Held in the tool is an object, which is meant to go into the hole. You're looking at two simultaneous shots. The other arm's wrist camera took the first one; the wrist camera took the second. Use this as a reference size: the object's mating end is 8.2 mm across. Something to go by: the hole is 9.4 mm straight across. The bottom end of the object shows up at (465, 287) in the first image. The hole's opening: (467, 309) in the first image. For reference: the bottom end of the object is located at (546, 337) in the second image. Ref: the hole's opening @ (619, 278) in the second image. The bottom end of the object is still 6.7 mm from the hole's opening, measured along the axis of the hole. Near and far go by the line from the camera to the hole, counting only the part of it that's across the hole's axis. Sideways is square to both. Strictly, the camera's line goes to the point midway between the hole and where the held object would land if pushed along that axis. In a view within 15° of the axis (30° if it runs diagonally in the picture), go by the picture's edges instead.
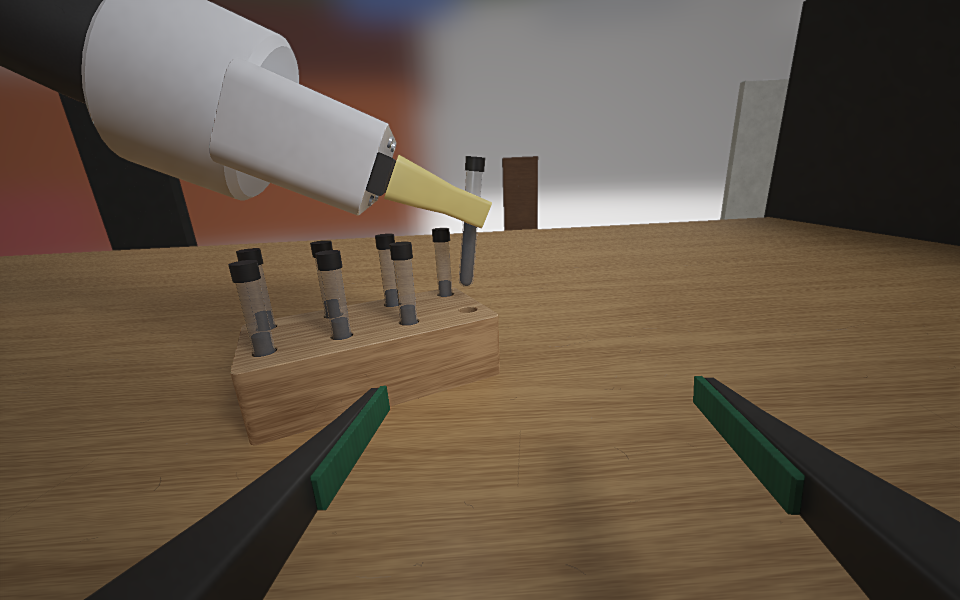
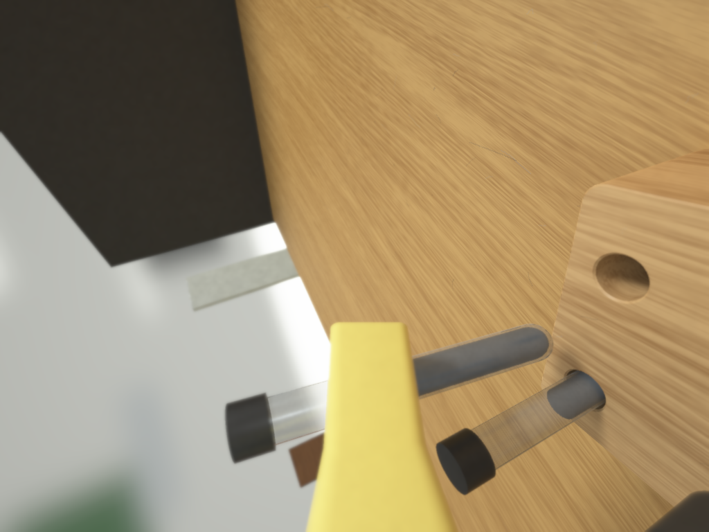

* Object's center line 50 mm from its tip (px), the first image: (472, 194)
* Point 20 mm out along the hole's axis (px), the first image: (465, 271)
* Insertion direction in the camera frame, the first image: [0.04, 0.95, 0.32]
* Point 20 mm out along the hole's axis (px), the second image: (541, 315)
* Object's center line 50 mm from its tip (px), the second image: (331, 402)
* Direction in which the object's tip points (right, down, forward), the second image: [0.95, -0.19, 0.25]
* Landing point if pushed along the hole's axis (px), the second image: (568, 327)
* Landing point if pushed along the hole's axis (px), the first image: (466, 298)
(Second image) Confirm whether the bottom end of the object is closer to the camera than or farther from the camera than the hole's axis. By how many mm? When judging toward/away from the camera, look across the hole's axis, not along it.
Farther, 18.0 mm
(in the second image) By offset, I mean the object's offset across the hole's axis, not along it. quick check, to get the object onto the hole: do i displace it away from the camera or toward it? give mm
toward the camera, 18.0 mm
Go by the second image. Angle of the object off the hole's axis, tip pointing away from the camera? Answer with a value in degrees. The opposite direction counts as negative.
0
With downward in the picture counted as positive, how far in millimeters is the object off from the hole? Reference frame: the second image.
+4.1 mm
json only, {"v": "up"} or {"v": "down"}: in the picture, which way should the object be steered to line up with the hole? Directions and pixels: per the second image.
{"v": "up"}
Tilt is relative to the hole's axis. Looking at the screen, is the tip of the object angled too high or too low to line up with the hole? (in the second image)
Too low
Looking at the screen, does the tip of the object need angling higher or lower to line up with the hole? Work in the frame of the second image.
Higher
